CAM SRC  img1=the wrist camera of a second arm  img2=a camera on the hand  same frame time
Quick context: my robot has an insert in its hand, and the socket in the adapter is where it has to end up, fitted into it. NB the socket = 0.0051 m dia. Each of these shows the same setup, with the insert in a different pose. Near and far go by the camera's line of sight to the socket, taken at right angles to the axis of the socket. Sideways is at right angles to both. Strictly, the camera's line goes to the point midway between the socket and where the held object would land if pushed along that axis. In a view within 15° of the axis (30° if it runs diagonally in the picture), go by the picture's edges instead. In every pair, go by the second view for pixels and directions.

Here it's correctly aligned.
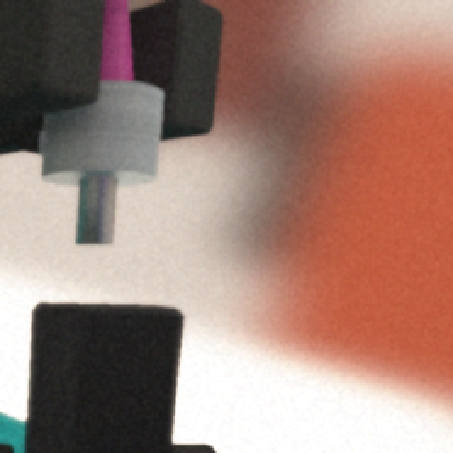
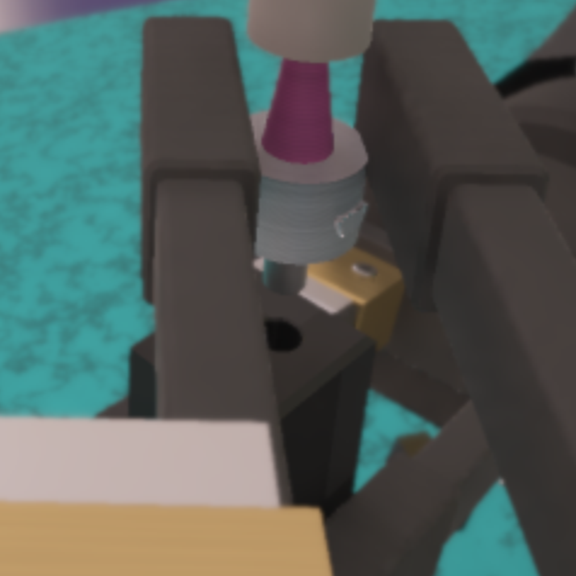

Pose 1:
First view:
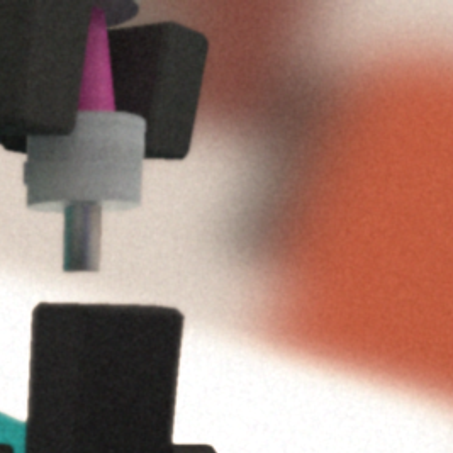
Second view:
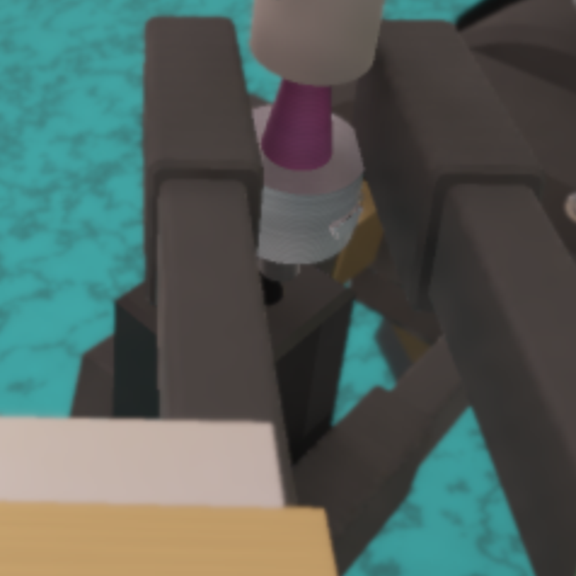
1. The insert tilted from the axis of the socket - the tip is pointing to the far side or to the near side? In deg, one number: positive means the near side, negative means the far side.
-1.5

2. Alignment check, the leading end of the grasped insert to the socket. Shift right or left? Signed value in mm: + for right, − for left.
-1.7

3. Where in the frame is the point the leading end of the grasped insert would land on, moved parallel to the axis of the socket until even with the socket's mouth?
(275, 291)

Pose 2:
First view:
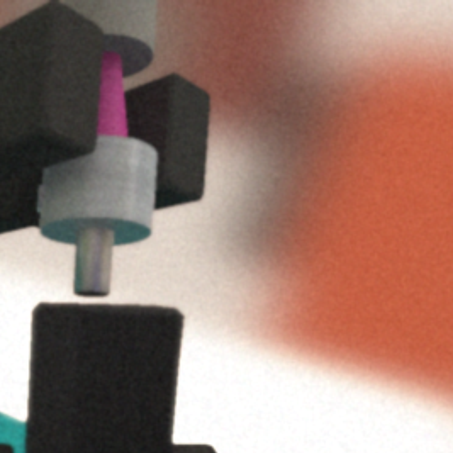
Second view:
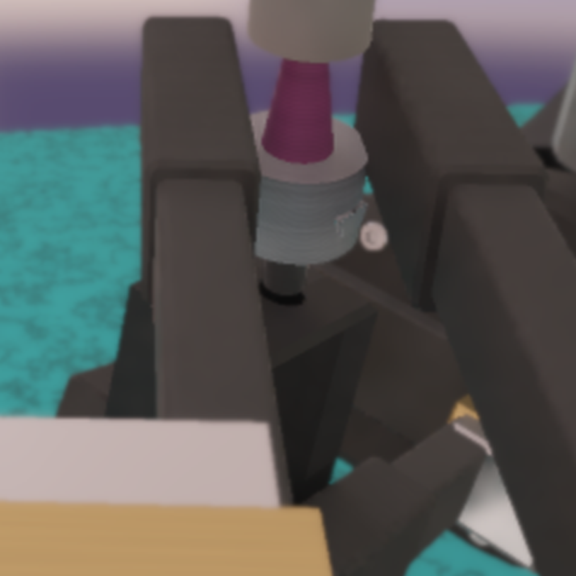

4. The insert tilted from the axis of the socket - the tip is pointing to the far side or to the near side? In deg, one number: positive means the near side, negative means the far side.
-9.0

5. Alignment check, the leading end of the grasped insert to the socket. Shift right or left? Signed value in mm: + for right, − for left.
0.0

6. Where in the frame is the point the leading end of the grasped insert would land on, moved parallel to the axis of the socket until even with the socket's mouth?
(281, 291)

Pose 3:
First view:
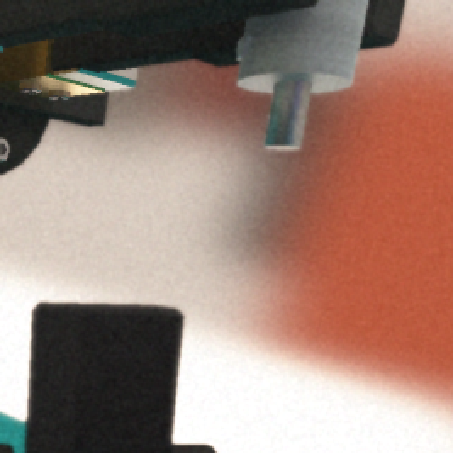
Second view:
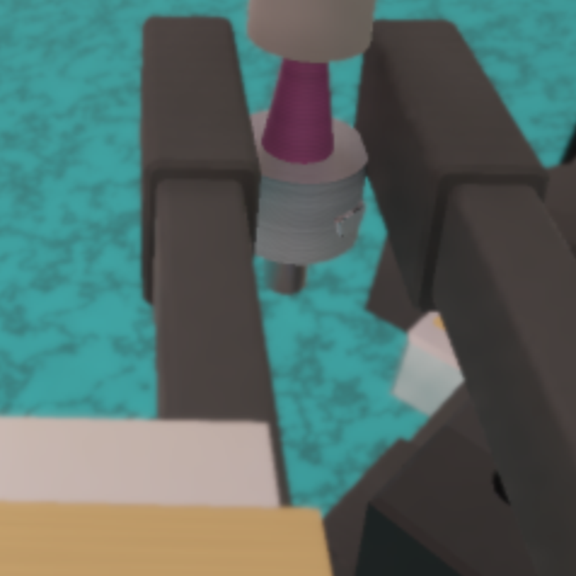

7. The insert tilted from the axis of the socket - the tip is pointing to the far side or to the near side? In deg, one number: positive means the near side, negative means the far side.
4.8

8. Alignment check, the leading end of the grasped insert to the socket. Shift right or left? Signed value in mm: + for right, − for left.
27.2

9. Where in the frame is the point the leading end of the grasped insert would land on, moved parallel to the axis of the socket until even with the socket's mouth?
(270, 413)

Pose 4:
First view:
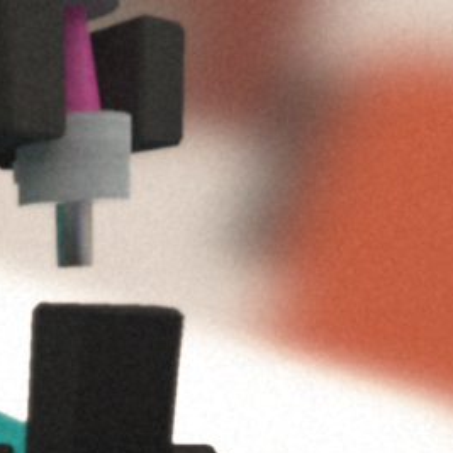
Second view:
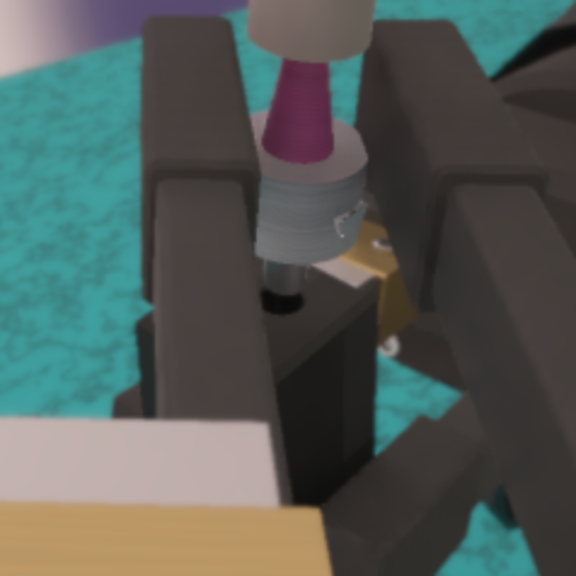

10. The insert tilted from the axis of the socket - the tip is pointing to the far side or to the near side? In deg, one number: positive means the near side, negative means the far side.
-0.7

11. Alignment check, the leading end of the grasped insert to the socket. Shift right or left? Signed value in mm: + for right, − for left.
-0.4

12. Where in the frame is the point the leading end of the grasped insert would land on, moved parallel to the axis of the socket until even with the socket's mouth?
(284, 315)

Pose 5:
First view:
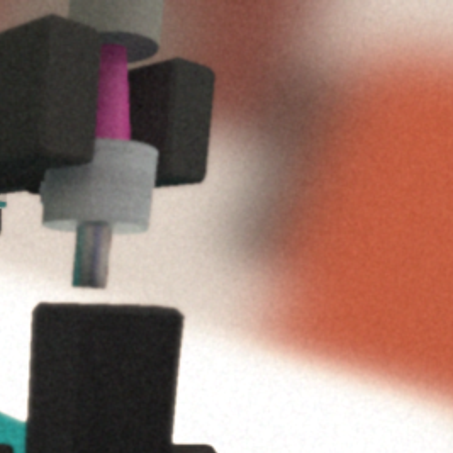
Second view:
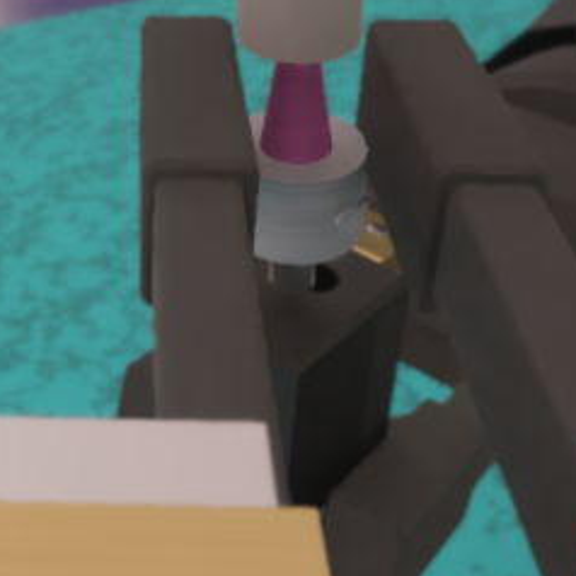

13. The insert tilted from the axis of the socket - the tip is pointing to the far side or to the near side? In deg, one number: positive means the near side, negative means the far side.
-1.1

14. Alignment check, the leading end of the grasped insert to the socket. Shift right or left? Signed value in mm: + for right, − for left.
2.4

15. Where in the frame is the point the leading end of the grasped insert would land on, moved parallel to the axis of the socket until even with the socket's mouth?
(290, 295)
